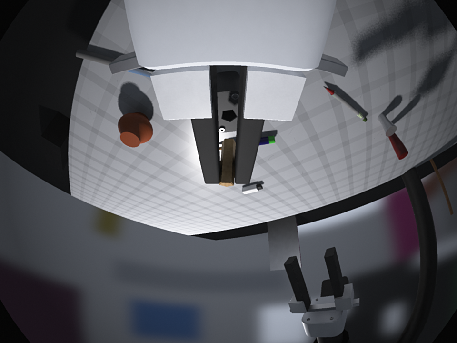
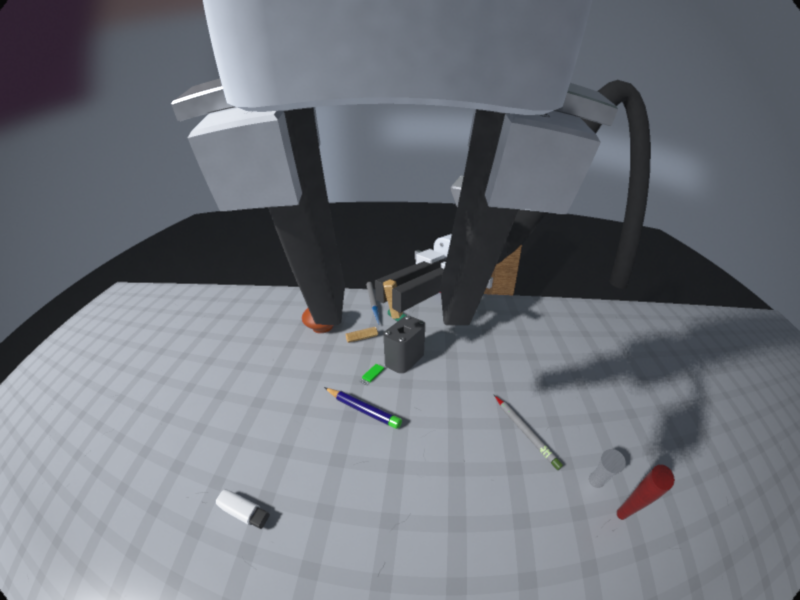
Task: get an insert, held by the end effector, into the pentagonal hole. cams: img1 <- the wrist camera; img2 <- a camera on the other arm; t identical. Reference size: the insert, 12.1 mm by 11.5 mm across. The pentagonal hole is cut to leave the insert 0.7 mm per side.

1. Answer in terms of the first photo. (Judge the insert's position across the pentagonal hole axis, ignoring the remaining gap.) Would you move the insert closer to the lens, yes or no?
Yes
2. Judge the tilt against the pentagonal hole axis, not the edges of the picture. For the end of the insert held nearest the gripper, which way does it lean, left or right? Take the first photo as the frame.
left
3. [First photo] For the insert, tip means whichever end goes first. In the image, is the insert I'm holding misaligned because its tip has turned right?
Yes
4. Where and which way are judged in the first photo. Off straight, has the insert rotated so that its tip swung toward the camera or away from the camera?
Toward the camera
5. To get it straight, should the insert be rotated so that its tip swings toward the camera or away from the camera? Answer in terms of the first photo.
Away from the camera
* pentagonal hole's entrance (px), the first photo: (228, 115)
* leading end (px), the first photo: (229, 141)
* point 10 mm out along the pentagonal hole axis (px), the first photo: (228, 122)
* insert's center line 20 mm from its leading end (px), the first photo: (227, 162)
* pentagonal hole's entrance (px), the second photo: (403, 329)
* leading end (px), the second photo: (396, 315)
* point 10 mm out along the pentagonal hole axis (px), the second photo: (403, 321)
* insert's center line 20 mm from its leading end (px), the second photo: (392, 299)
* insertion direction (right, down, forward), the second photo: [0.01, 0.87, 0.50]
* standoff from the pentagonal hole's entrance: 22.5 mm
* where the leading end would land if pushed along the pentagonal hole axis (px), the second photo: (397, 333)
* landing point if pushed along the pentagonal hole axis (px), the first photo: (229, 123)
